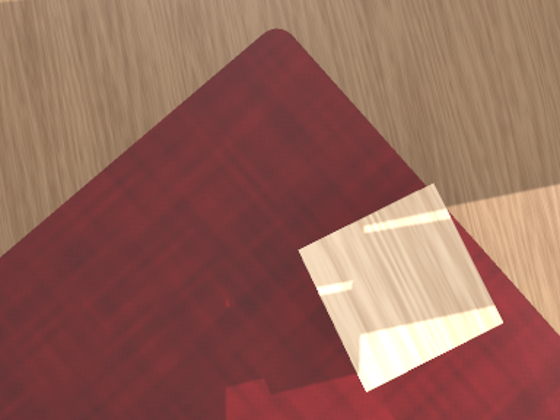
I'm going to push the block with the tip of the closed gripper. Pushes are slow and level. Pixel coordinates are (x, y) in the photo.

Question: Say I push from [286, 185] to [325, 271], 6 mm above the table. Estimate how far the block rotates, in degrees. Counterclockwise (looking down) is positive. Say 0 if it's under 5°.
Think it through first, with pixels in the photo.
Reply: In the photo, it goes mostly down.
The center of mass is at [401, 282].
The push's line passes left of the center of mass.
Pushing down, left of the center of mass, turns it counterclockwise.
Answer: 28
